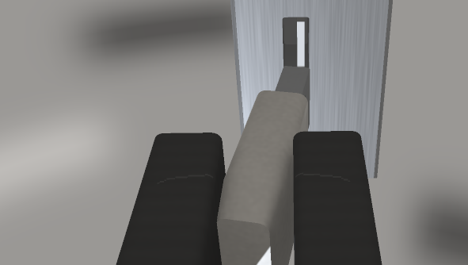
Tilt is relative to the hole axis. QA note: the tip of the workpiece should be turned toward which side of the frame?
Left
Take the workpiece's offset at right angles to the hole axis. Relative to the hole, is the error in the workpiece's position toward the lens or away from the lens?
Away from the lens
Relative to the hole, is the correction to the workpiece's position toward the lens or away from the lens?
Toward the lens
